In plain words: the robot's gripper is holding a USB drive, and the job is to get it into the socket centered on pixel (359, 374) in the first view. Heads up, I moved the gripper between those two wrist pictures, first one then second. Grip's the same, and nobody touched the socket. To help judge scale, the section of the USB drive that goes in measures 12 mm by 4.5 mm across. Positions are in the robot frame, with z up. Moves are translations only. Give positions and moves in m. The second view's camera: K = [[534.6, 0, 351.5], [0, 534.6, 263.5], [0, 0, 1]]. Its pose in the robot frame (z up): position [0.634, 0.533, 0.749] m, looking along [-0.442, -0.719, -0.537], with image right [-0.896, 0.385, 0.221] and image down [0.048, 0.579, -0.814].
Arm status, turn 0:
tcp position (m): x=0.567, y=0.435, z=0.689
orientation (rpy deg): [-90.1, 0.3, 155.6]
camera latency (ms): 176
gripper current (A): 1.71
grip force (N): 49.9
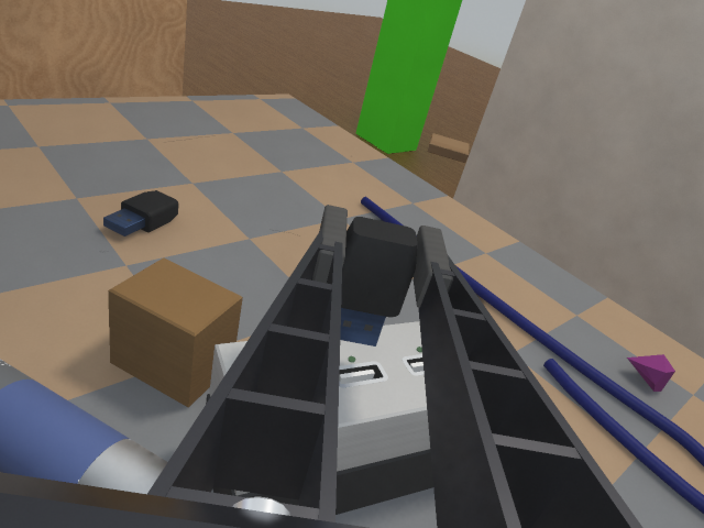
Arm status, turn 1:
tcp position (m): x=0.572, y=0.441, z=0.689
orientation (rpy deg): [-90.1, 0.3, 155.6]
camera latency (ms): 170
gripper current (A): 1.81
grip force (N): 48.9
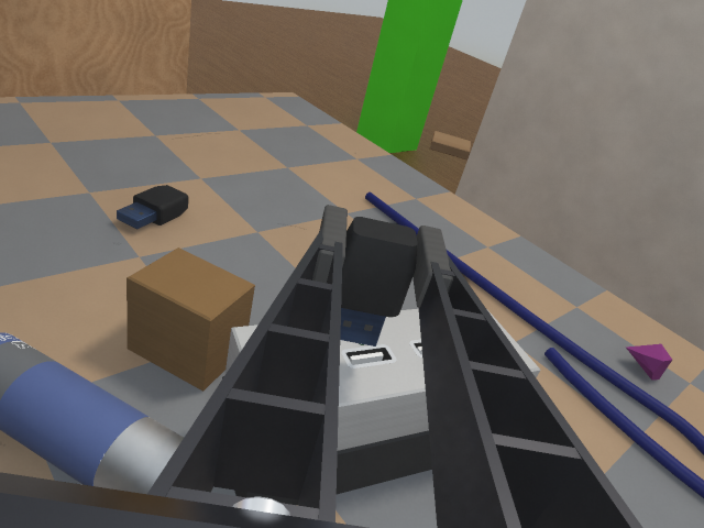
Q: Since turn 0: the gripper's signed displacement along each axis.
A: x=0.005, y=0.006, z=0.000

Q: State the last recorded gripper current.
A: 1.81 A

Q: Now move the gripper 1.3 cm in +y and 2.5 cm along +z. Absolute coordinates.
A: x=0.572, y=0.454, z=0.714
